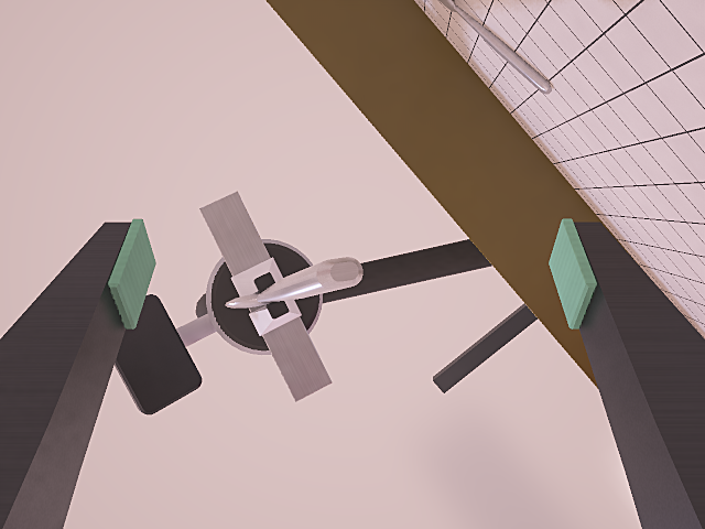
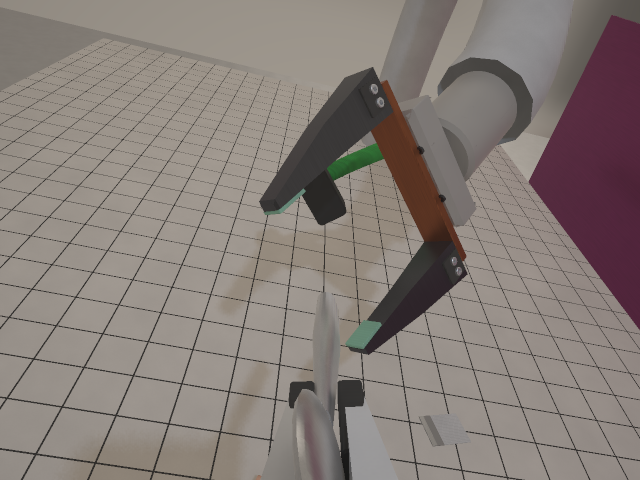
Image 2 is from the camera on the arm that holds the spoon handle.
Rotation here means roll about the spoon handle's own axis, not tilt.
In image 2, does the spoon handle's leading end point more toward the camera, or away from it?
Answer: away
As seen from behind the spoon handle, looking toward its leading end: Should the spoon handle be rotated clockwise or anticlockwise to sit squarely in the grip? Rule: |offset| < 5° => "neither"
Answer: clockwise
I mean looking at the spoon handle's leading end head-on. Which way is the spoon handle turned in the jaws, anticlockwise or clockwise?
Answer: clockwise
